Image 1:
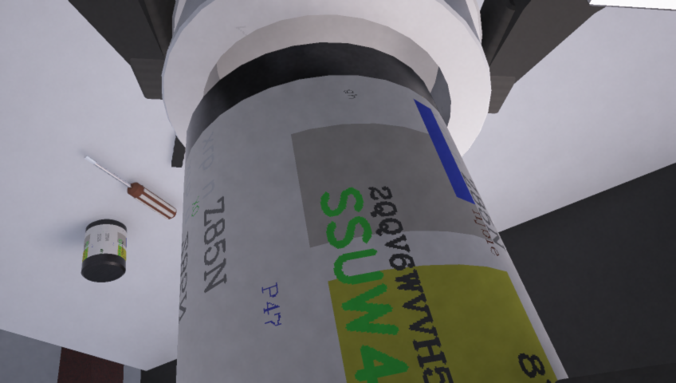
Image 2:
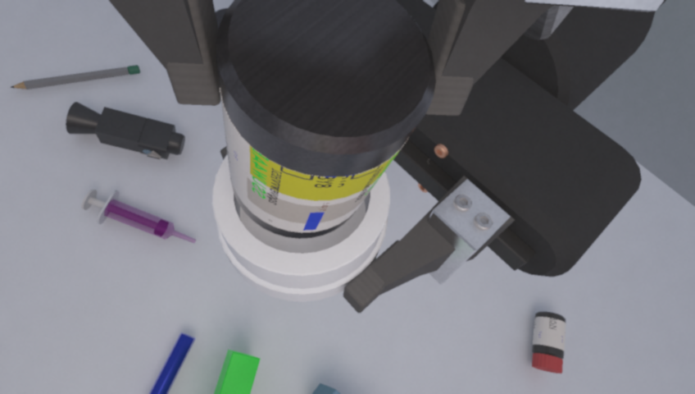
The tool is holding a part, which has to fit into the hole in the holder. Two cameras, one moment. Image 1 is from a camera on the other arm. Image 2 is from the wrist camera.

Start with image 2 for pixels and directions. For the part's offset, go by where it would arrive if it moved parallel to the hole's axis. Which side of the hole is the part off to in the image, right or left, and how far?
Left, 1 mm

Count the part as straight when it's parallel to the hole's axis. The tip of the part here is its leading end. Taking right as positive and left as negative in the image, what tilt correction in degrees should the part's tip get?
7°

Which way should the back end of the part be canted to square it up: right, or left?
It should be canted left.

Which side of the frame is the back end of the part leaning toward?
Right

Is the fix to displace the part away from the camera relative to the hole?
No

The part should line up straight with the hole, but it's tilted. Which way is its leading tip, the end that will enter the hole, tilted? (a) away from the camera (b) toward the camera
a
